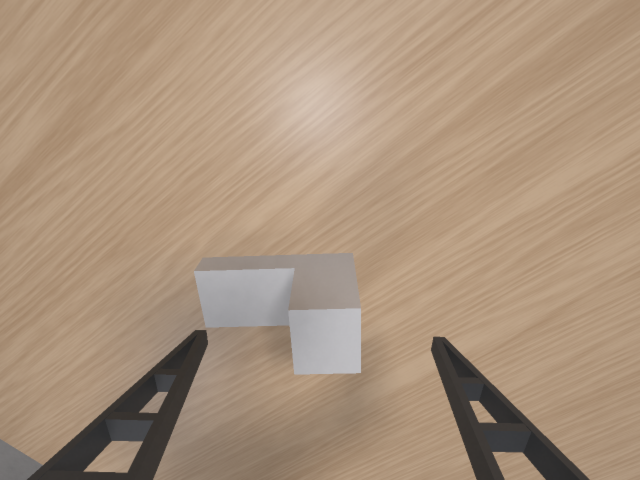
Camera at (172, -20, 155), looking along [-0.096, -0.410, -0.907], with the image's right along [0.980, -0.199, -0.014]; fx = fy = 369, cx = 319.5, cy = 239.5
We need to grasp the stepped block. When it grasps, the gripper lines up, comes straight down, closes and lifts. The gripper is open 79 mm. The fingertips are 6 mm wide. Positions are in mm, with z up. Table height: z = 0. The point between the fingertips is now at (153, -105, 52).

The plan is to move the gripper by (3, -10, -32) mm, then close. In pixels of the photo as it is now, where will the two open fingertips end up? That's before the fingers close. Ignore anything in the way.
(241, 306) and (420, 311)

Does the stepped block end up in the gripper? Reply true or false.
true

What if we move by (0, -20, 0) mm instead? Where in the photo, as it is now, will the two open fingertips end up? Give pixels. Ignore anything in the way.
(224, 379) and (436, 385)

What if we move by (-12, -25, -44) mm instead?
(225, 320) and (386, 325)
